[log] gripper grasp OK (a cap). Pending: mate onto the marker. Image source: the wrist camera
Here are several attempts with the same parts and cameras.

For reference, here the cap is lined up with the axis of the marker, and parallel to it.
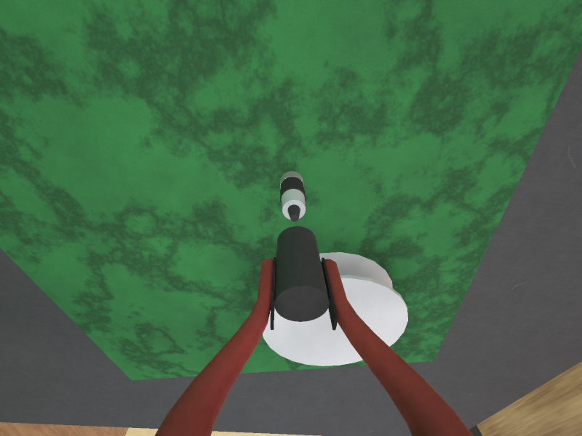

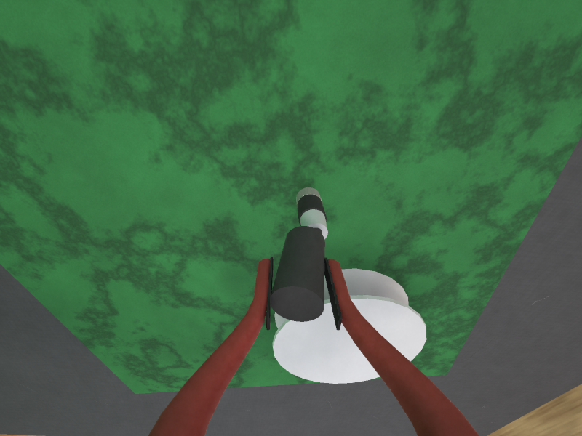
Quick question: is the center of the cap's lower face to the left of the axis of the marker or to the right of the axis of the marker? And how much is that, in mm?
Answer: left, 5.4 mm
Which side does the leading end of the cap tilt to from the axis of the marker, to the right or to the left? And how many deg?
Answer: right, 10°
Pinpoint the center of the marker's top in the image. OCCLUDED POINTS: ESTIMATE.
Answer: [317, 243]
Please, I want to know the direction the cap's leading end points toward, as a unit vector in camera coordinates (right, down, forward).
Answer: [0.15, -0.53, 0.83]
